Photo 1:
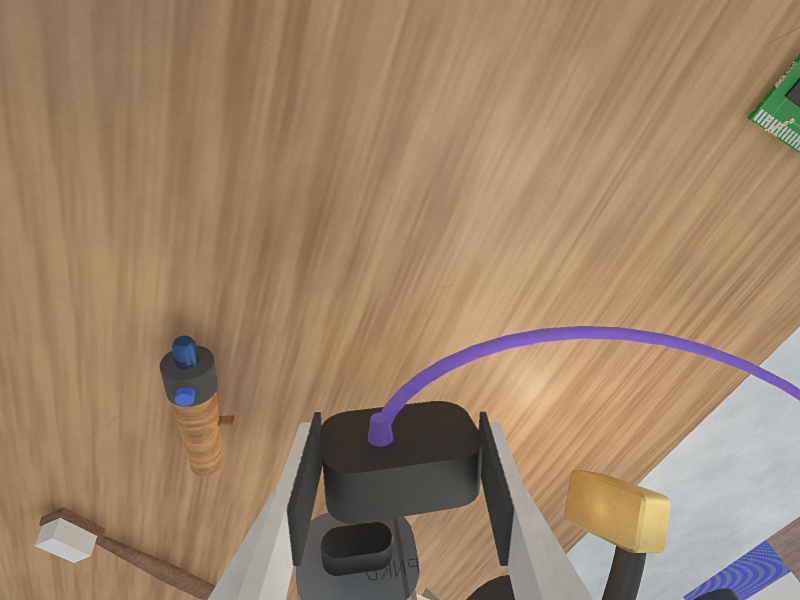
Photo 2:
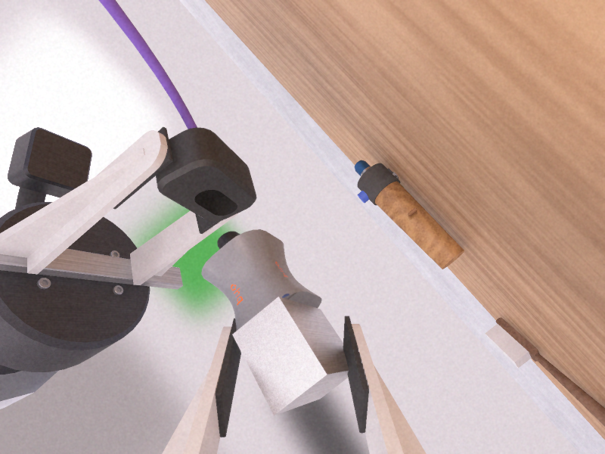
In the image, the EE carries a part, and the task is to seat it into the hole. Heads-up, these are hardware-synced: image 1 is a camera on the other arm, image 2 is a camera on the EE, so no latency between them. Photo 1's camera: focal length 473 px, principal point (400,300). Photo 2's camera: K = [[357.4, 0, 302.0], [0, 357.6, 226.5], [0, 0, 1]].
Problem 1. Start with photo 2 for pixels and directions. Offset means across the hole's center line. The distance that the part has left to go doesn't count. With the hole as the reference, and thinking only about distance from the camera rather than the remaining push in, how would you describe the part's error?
Further from the camera than the target

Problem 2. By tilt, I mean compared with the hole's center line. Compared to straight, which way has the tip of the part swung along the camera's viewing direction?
Away from the camera

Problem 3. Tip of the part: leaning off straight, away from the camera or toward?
Away

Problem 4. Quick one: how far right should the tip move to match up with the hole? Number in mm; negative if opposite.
-3.4

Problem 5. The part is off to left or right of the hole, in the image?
Right

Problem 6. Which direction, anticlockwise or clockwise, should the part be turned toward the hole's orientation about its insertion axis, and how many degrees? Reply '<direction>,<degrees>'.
clockwise,2

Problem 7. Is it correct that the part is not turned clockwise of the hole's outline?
Yes

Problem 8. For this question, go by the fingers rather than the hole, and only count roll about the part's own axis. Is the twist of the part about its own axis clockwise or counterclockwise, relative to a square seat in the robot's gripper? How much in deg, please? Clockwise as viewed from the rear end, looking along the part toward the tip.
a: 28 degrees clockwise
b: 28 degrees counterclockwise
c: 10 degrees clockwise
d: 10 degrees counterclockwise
b

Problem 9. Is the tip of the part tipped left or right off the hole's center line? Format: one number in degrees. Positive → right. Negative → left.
-15
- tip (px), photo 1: (357,539)
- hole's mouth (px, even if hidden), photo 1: (381,490)
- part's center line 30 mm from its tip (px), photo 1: (357,590)
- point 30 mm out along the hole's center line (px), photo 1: (384,576)
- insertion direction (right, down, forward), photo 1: [-0.01, -0.94, -0.33]
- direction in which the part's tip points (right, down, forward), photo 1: [0.05, -0.81, -0.58]
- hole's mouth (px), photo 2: (217,203)
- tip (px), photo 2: (234,242)
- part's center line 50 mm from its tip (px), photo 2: (301,353)
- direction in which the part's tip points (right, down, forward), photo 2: [-0.53, -0.71, 0.47]
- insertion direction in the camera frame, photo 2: [-0.29, -0.86, 0.43]
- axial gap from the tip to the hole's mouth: 15.4 mm
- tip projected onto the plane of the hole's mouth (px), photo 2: (227,209)
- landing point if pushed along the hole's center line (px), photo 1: (355,493)
